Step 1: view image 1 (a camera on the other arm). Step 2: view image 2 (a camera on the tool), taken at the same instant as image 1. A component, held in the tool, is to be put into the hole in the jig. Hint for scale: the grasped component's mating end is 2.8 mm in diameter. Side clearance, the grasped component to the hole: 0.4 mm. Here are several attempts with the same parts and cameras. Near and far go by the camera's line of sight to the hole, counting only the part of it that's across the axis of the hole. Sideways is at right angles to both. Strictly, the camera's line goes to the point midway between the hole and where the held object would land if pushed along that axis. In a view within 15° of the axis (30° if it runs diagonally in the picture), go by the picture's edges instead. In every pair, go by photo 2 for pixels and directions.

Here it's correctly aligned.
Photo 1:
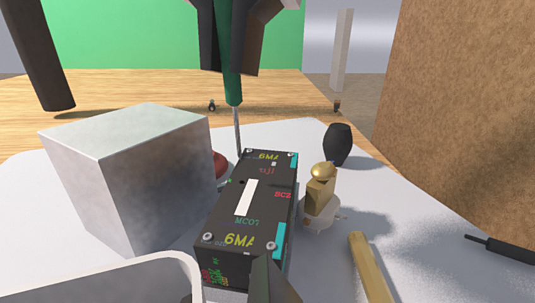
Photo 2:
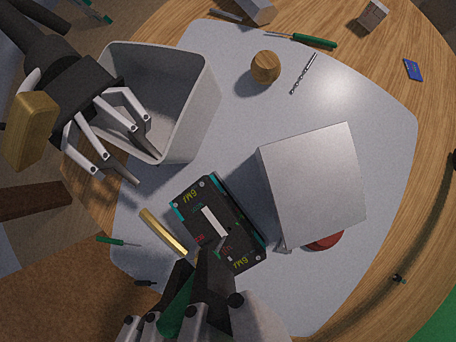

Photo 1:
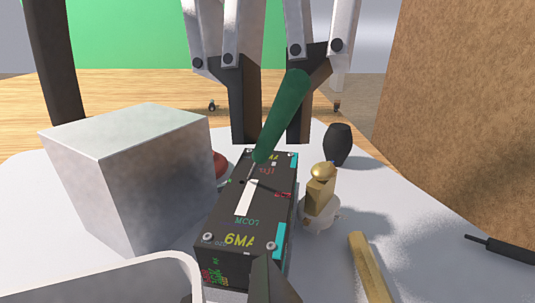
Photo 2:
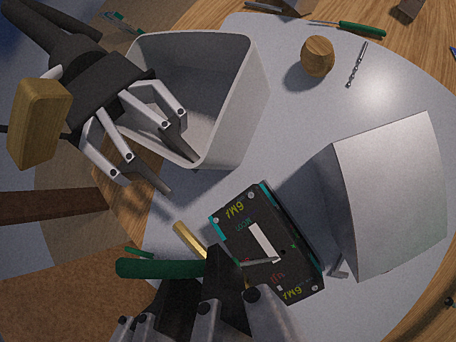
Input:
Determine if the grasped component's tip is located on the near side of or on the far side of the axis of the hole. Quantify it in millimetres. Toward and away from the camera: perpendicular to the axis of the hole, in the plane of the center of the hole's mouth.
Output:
Far side, 3.8 mm
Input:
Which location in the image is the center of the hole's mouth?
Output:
(282, 252)
